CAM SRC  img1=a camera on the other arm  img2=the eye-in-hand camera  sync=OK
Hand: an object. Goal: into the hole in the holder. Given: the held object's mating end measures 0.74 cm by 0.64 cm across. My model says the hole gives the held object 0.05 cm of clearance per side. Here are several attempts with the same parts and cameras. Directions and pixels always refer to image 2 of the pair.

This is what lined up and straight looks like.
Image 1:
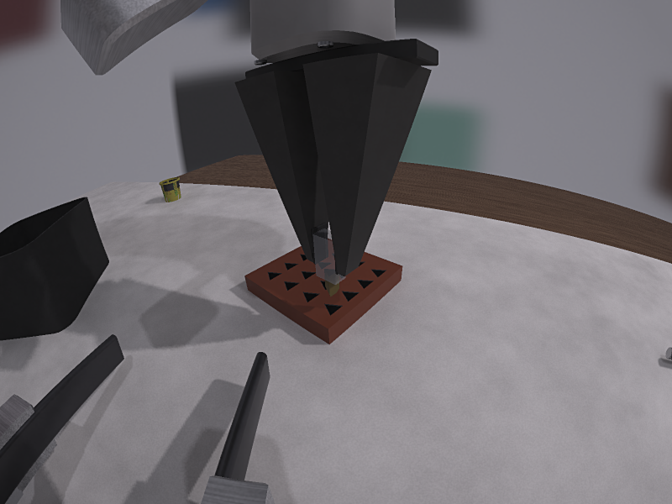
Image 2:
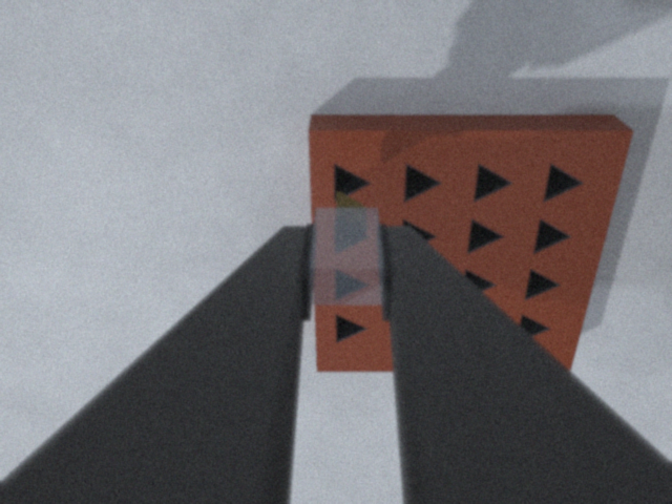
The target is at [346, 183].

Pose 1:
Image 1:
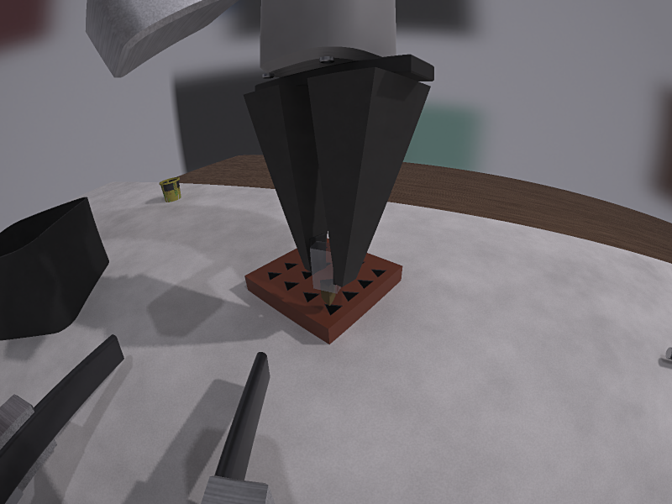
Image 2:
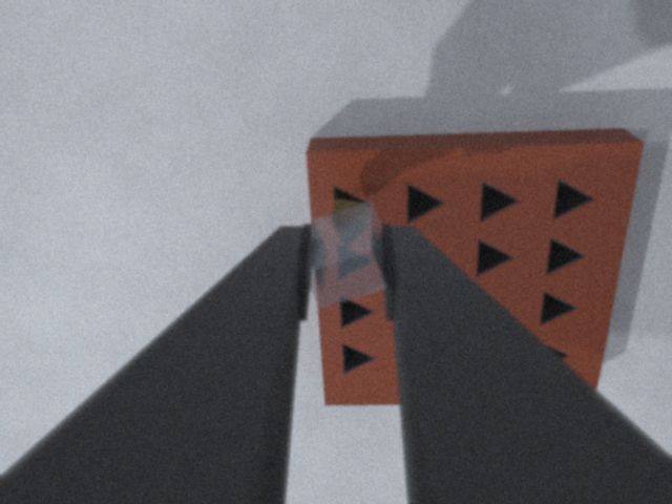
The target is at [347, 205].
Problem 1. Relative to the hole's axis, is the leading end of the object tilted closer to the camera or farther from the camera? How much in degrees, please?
0 degrees

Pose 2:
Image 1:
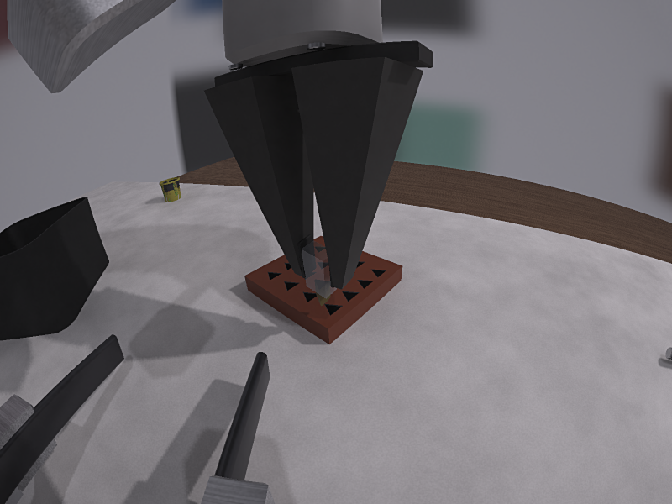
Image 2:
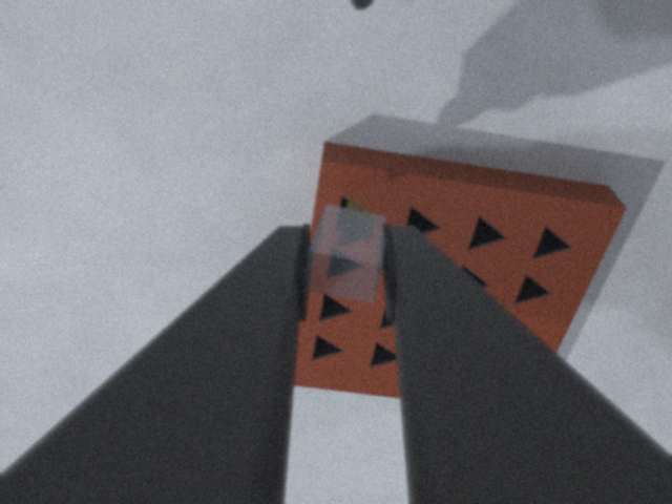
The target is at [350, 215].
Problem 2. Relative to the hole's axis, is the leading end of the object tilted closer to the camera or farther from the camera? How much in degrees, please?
Farther, 8 degrees
